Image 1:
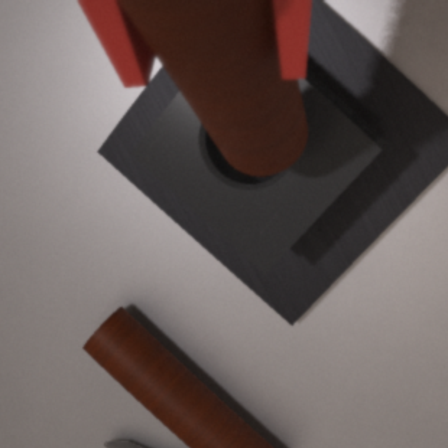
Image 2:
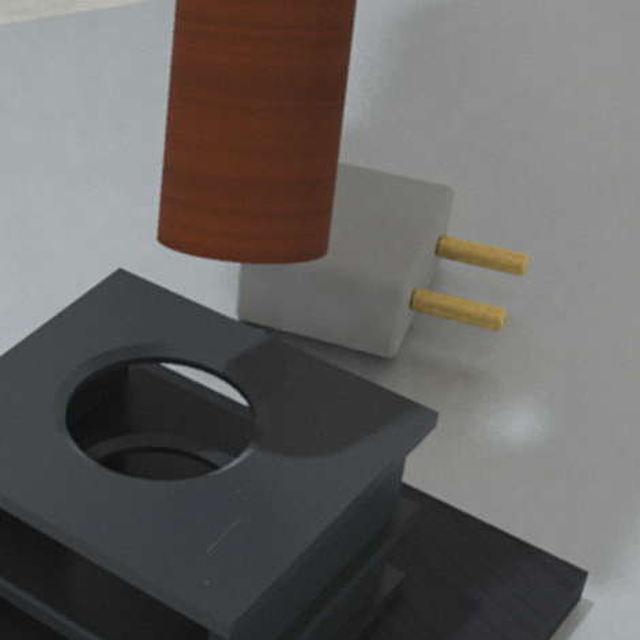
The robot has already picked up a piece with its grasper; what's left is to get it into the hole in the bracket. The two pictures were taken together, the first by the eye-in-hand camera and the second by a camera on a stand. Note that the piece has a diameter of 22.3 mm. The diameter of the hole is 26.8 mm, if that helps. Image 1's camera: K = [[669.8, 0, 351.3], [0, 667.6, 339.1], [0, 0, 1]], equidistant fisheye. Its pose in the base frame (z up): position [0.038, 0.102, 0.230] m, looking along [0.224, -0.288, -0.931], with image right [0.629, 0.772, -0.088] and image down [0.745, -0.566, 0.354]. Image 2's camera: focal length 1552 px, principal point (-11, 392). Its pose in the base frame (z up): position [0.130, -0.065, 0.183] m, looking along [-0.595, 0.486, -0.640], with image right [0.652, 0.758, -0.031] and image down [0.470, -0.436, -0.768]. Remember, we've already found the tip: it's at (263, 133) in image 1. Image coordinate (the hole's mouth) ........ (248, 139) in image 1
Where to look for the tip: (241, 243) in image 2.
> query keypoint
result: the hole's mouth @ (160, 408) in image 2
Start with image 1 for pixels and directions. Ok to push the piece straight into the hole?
Not yet. Swing the piece's rear end 4.7° to the left and 21.2° toward the bottom of the picture, pivoting on its tip. Move the piece 10.0 mm to the left and 3.0 mm toward the bottom of the picture. Then push it straight in.
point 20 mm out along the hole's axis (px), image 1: (229, 144)
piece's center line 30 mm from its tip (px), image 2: (264, 9)
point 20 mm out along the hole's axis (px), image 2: (166, 293)
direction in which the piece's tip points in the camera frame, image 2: [-0.04, 0.95, 0.32]
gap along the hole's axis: 25.3 mm
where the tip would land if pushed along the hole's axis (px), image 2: (228, 392)
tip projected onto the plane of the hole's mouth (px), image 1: (282, 128)
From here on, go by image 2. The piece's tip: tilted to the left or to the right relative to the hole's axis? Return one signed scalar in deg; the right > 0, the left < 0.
-1.1
